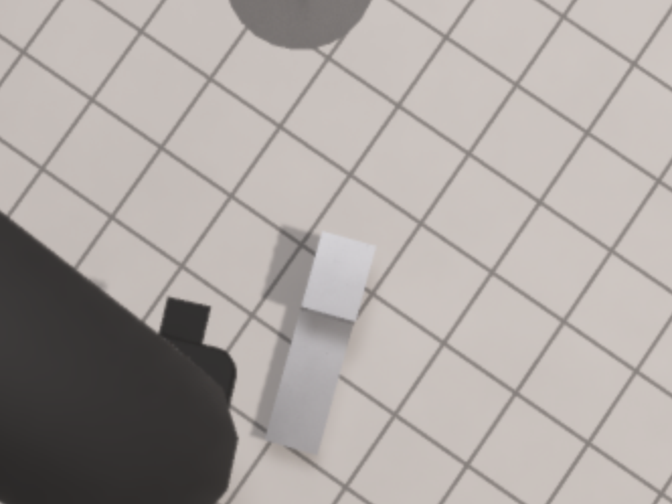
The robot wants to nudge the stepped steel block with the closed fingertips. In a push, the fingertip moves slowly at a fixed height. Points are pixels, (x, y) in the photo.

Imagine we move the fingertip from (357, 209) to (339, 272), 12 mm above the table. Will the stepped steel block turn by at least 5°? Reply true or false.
false
